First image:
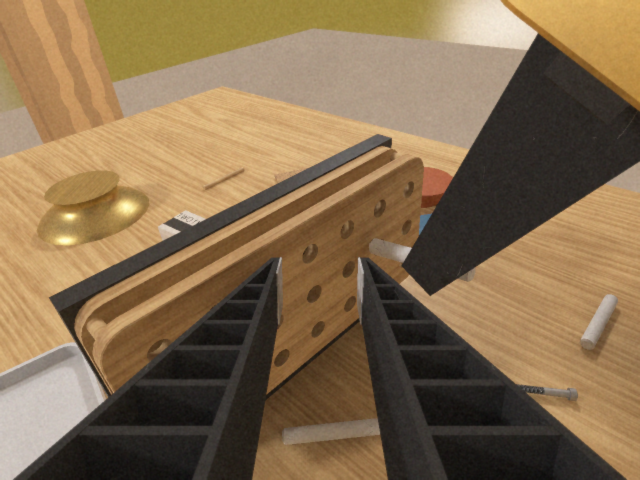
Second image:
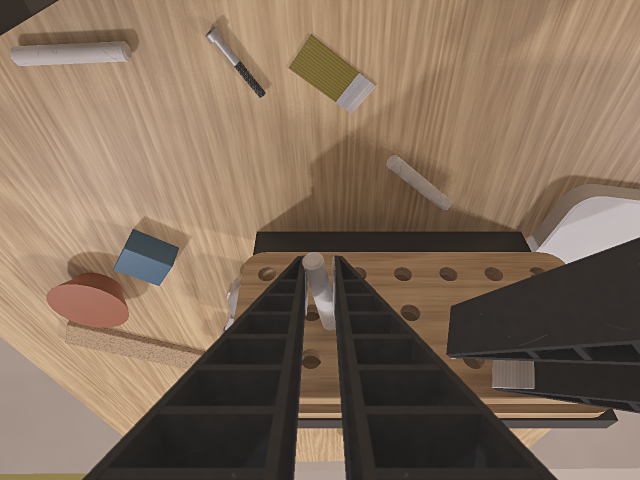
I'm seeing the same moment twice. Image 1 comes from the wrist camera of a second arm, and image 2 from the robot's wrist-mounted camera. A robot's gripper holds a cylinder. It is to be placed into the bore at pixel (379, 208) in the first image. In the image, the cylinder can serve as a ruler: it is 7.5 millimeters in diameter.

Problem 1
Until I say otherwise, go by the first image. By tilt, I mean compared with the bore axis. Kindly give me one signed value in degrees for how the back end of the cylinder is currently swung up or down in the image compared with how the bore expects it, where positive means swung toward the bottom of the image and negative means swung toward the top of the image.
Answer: -9°
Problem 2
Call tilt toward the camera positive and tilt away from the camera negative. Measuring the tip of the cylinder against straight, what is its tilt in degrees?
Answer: +3°
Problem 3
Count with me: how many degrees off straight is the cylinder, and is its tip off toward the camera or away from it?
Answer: 3 degrees, toward the camera.
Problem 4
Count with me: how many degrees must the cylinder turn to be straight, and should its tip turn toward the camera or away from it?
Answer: 3 degrees, away from the camera.
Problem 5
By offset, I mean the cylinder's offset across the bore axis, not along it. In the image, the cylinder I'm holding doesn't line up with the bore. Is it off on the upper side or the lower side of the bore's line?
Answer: lower
